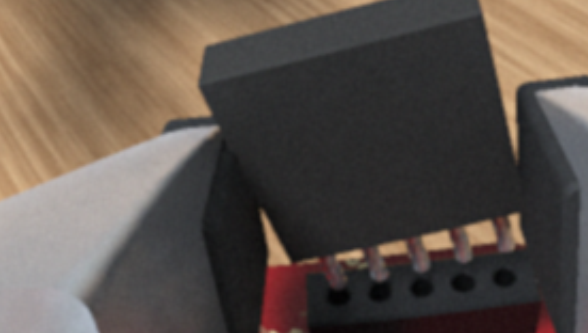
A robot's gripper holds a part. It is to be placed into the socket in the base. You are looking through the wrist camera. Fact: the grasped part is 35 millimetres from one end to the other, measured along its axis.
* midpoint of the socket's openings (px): [421, 286]
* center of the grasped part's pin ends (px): [422, 265]
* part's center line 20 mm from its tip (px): [378, 147]
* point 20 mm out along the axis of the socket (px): [414, 183]
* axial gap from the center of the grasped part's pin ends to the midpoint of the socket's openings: 4 mm
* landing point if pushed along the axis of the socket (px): [423, 284]
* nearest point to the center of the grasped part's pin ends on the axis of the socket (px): [420, 267]
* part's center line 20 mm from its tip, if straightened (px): [414, 153]

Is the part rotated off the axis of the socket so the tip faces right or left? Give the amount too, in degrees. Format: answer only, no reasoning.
right, 10 degrees

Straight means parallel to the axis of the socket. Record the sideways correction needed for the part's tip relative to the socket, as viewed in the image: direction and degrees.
Left, 10°

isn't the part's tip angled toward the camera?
yes

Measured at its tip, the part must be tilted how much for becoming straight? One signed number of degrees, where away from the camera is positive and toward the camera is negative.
+5°
